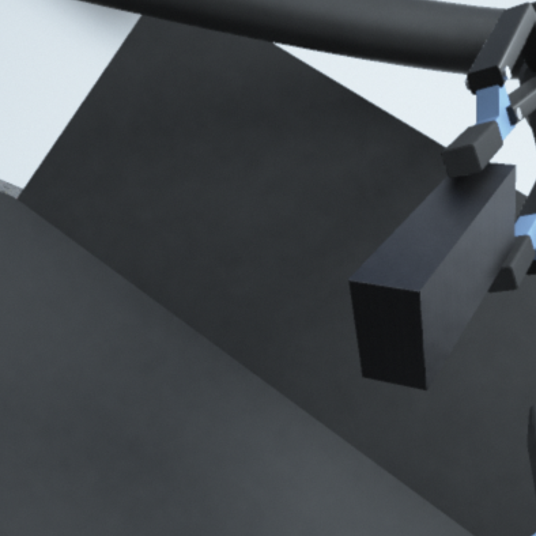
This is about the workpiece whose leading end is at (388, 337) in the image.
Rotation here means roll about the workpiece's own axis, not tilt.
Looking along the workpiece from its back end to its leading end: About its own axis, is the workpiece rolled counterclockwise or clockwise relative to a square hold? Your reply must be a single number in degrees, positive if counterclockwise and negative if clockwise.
17.3
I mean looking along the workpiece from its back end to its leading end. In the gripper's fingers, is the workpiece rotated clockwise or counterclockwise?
Counterclockwise
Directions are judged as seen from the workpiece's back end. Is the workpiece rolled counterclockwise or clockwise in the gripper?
Counterclockwise
